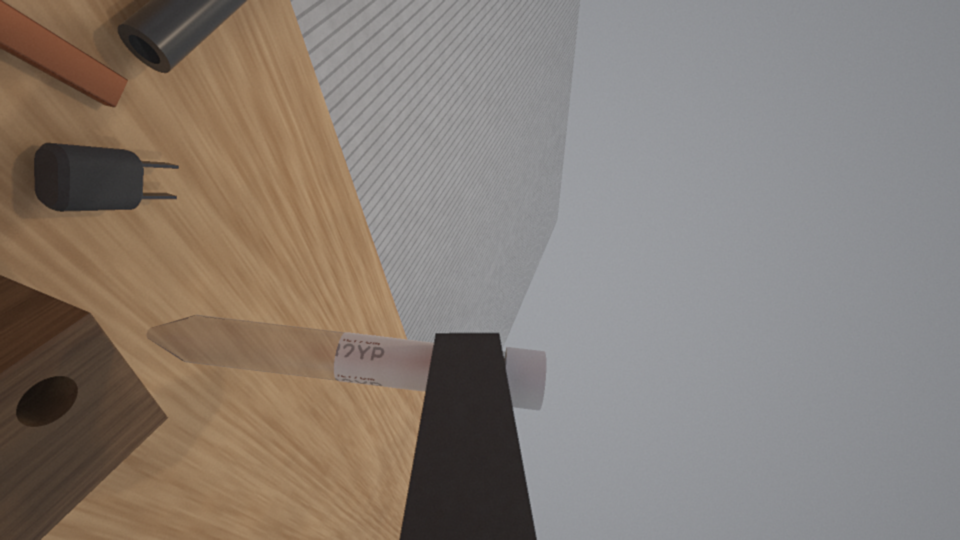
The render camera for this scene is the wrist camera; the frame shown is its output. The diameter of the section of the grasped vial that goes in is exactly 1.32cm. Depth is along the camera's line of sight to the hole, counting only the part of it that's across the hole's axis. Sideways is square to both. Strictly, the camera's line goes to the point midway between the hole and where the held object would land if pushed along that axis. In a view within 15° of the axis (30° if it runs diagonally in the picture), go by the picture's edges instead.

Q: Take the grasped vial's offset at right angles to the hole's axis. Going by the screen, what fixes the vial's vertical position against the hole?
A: Bring it lower
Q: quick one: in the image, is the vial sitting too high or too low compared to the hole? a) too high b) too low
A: a
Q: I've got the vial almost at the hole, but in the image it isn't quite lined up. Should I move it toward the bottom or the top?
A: bottom
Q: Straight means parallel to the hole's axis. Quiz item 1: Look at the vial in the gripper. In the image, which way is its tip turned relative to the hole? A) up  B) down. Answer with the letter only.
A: B
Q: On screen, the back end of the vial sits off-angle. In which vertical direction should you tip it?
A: Down
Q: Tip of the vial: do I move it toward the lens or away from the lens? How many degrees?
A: Away from the lens, 8°
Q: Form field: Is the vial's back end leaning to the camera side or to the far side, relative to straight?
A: The back end leans 8° to the far side.
